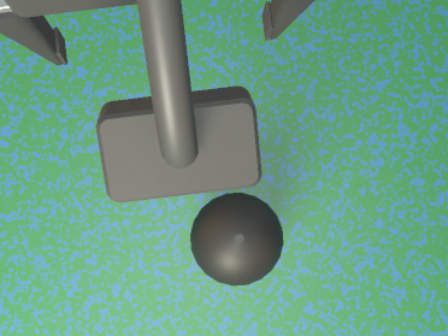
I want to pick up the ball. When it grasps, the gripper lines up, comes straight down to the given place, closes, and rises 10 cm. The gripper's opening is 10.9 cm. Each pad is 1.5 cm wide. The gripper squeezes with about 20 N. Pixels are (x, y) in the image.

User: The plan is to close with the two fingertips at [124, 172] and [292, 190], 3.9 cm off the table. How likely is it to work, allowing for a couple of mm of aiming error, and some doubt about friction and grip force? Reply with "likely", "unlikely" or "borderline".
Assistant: unlikely
